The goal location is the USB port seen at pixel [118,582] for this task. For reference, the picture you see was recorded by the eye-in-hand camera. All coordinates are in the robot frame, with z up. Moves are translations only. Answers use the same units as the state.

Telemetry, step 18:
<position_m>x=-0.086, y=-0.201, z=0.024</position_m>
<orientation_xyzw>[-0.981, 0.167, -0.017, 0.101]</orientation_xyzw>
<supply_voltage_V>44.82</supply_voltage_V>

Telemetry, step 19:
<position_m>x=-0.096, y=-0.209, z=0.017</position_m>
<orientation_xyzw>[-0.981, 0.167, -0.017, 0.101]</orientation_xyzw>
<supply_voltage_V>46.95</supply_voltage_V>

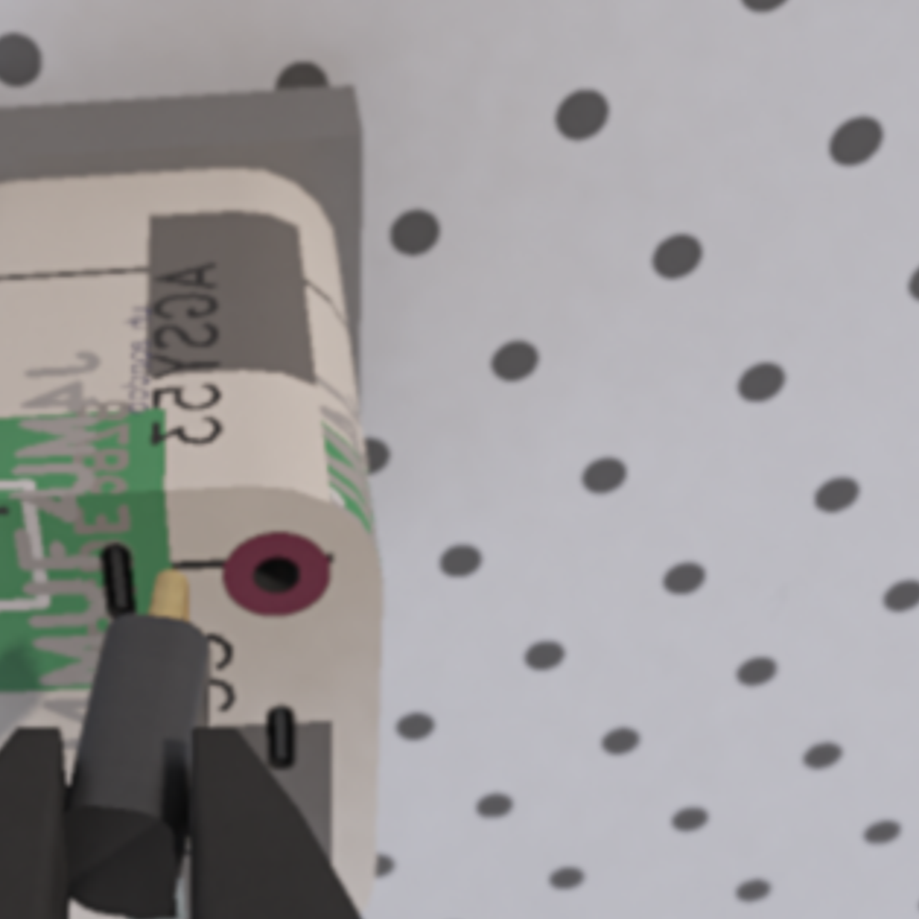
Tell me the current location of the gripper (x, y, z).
x=-0.096, y=-0.209, z=0.017
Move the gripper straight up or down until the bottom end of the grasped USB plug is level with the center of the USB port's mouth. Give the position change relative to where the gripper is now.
x=0.000, y=0.000, z=-0.011
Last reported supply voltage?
46.95 V
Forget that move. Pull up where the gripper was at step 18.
x=-0.086, y=-0.201, z=0.024
